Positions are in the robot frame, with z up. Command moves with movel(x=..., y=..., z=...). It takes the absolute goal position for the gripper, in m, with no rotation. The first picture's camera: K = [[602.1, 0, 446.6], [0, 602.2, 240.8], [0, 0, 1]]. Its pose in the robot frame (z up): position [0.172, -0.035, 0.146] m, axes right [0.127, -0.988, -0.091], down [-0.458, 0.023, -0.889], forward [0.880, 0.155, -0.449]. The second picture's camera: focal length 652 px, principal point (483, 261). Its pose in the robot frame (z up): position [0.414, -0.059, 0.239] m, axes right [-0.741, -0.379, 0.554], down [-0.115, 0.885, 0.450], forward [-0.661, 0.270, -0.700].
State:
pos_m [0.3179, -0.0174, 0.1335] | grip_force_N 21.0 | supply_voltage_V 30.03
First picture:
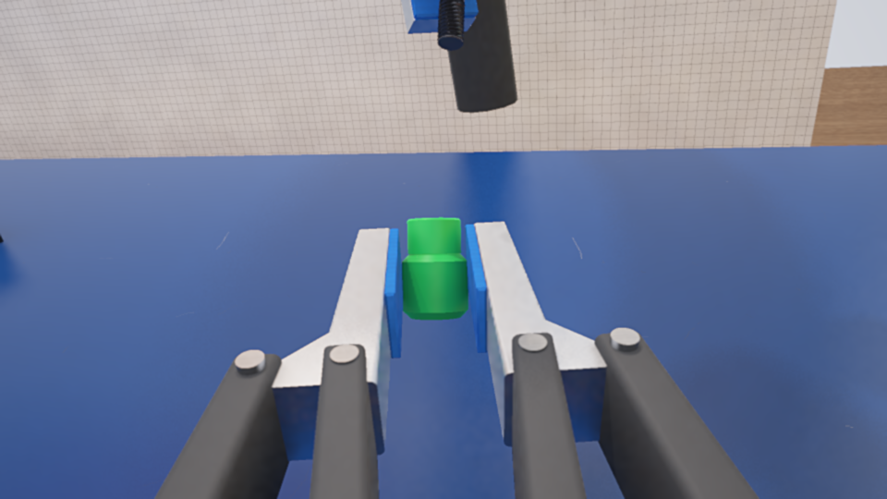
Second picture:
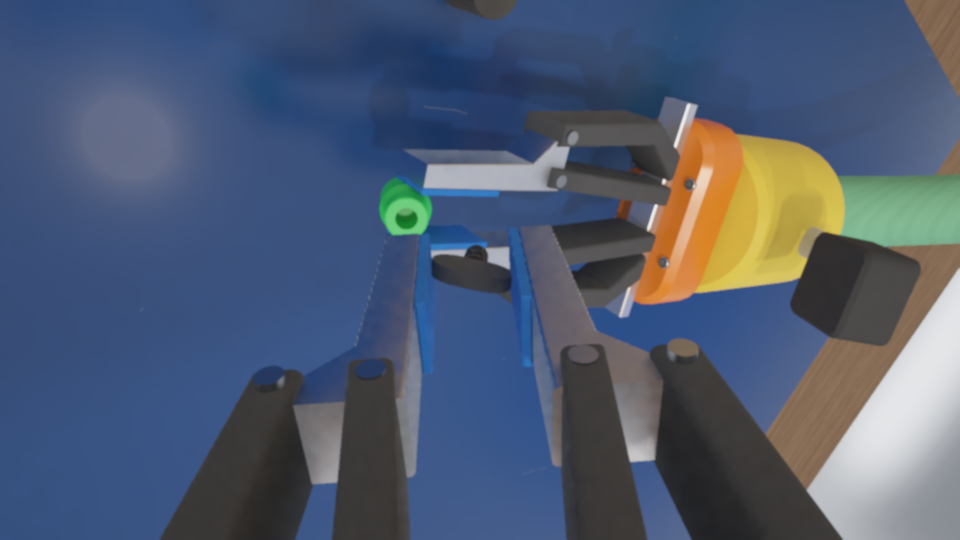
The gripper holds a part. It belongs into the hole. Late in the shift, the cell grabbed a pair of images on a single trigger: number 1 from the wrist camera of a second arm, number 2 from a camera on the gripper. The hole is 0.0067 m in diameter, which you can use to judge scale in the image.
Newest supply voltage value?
30.03 V
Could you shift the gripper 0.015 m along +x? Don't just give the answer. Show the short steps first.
Now at [0.3179, -0.0174, 0.1335]
Move by [0.0150, 0.0000, 0.0000]
x: 0.3179 + 0.0150 = 0.3329
y: -0.0174 + 0.0000 = -0.0174
z: 0.1335 + 0.0000 = 0.1335
=> movel(x=0.3329, y=-0.0174, z=0.1335)
